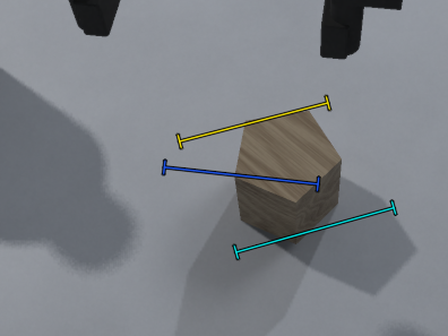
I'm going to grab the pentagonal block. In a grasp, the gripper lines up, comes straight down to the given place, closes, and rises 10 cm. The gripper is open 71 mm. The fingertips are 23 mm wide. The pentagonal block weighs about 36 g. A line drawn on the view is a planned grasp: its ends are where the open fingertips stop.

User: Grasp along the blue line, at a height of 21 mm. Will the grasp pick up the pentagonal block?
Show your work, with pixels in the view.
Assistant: Open fingertips: (164, 167) and (318, 184)
Way in: a finger hits the pentagonal block at (322, 138).
Answer: No.
